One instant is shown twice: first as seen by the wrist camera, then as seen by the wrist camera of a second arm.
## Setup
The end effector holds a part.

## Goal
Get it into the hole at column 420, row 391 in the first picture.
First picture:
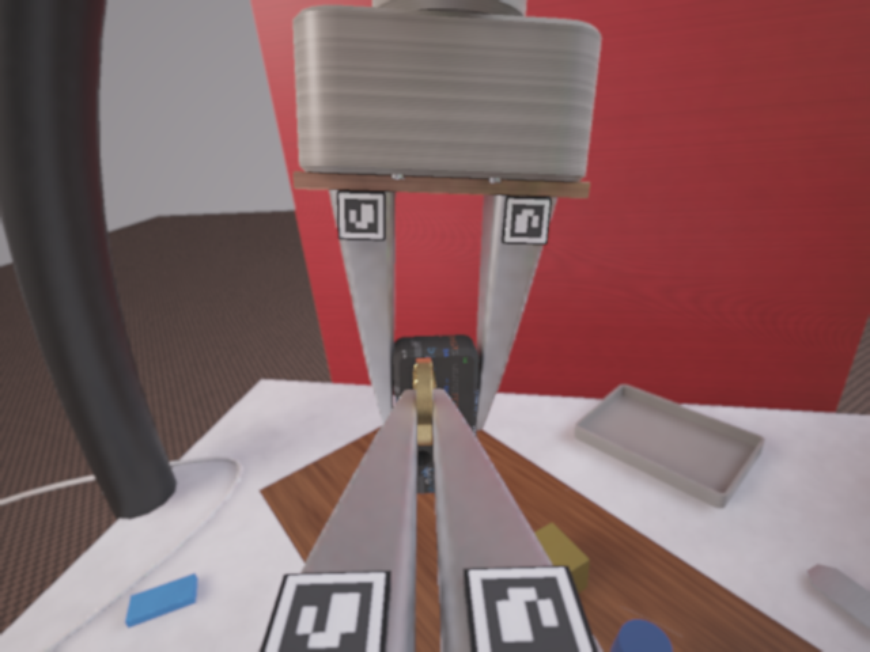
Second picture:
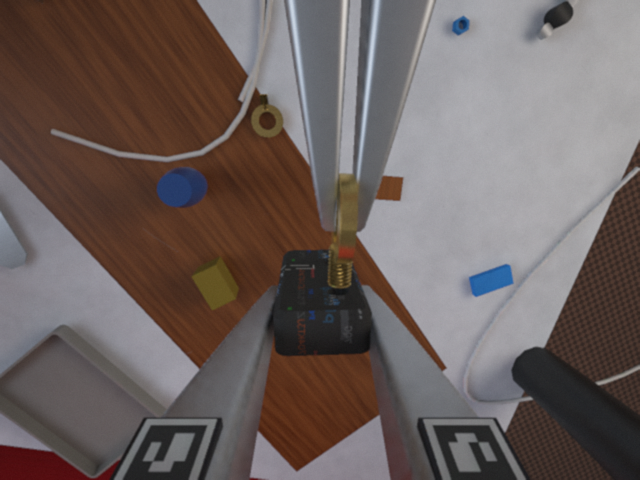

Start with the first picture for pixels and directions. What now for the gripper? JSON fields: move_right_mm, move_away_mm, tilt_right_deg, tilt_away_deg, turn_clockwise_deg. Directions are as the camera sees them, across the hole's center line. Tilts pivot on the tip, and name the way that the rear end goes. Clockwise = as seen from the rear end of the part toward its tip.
{"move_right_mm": -2.0, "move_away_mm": 14.4, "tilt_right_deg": 2, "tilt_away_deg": 1, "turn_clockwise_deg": 0}
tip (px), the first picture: (424, 370)
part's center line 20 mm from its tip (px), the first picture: (424, 397)
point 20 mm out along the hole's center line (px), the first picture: (423, 419)
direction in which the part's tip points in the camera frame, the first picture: [-0.03, -0.37, 0.93]
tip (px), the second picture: (339, 283)
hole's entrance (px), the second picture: (337, 290)
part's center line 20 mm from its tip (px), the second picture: (342, 226)
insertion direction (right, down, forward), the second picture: [0.00, 0.96, 0.28]
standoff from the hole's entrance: 9 mm
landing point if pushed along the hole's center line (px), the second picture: (338, 308)
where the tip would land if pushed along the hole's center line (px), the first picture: (422, 359)

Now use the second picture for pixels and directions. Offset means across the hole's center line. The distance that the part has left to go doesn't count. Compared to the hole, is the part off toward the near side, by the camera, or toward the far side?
Toward the near side, 15 mm.

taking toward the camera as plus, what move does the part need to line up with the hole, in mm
-15 mm

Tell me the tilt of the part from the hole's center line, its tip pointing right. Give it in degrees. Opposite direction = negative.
-2

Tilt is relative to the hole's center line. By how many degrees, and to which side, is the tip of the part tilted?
2° to the left
